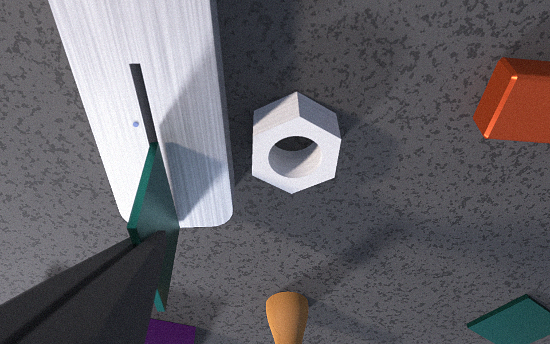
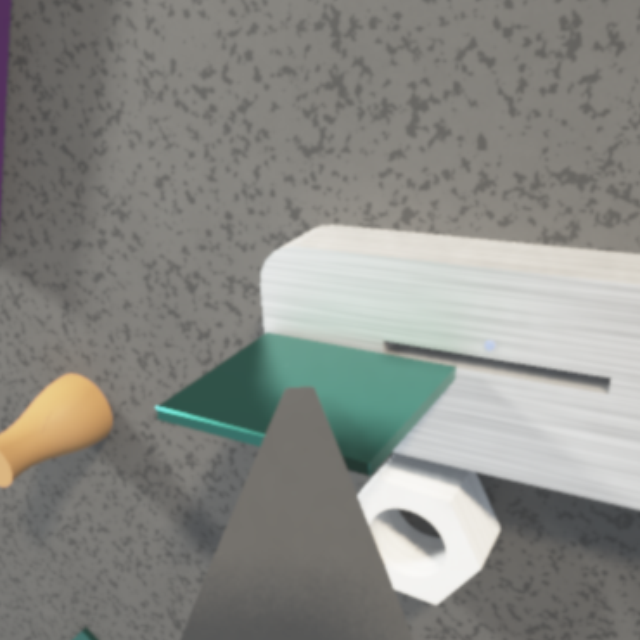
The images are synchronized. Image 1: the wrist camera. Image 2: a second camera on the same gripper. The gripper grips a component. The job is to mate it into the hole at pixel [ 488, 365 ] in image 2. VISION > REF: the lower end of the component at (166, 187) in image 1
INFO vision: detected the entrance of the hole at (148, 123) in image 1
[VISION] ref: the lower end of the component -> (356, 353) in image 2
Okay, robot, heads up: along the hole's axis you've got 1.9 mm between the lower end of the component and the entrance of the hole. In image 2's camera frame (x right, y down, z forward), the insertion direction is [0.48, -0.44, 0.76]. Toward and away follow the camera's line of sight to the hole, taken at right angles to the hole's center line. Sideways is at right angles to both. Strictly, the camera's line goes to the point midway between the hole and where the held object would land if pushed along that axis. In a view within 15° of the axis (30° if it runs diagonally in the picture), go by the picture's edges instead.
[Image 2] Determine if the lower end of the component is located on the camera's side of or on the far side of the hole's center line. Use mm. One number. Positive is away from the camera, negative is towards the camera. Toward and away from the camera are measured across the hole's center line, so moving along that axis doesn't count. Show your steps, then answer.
Image 2: leading end at (356, 353), hole at (488, 365)
Image 1: leading end at (166, 187), hole at (148, 123)
Let g be the gap along the axis, d the offset away from image 2's camera, and s the offset to the right in image 2
s ≈ -22.2 mm
In image 2 it looks 14.0 mm out along the axis: 0.49 g + 0.86 d + 0.12 s = 14.0
In image 1 it looks 13.6 mm across the axis (right is positive): 0.98 d + 0.2 s = 13.6
Solving: g = 1.7 mm, d = 18.4 mm
Answer: +18.4
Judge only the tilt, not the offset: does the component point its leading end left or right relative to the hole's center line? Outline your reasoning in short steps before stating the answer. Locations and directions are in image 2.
Leading end at (356, 353)
30 mm back along its center line: (284, 414)
If it were straight, that would be at (288, 415)
The difference has a component of 4.2 px left
At about 5.27 px/mm, that's 4.2 / 5.27 = 0.8 mm
Its tail end leans asin(0.8 / 30) = 2° that way, so its leading end points right
Answer: right
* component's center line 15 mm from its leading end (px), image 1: (160, 216)
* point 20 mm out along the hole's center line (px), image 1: (137, 159)
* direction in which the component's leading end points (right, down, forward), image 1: [-0.01, -0.68, 0.73]
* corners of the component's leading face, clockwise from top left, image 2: (267, 331), (456, 365), (456, 378), (268, 343)
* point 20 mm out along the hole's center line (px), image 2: (456, 409)
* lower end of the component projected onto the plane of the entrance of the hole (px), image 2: (359, 350)
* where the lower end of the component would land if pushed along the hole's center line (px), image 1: (167, 184)
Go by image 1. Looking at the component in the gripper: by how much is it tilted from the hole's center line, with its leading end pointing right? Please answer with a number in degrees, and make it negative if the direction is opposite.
-1
